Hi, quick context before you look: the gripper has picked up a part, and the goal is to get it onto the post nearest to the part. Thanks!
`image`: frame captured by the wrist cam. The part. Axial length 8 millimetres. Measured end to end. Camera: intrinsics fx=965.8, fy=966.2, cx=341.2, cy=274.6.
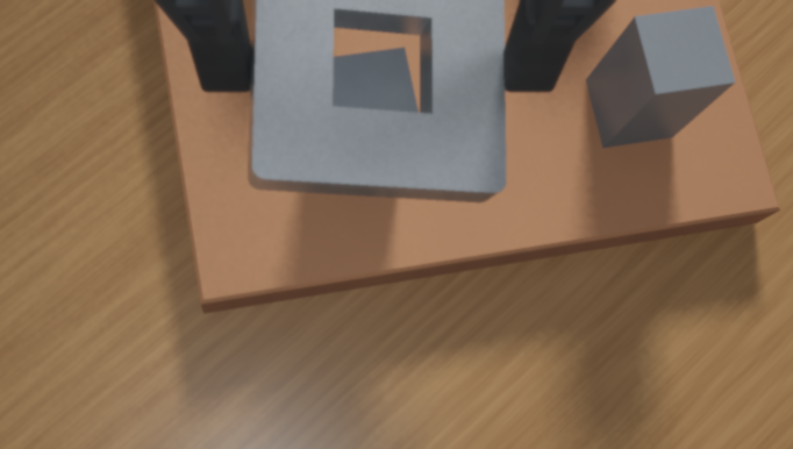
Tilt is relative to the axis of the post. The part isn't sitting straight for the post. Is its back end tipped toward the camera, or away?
Toward
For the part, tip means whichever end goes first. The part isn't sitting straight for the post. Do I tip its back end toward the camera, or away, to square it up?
Away
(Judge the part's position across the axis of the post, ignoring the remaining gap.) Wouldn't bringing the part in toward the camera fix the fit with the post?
Yes
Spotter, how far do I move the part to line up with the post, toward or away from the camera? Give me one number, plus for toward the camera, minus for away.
+0.8 mm
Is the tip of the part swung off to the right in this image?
No.
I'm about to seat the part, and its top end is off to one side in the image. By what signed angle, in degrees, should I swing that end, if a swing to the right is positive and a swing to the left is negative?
-7°
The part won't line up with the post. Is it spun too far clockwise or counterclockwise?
It's spun 11° too far clockwise.
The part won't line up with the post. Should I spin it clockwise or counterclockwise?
Spin it 11° counterclockwise.
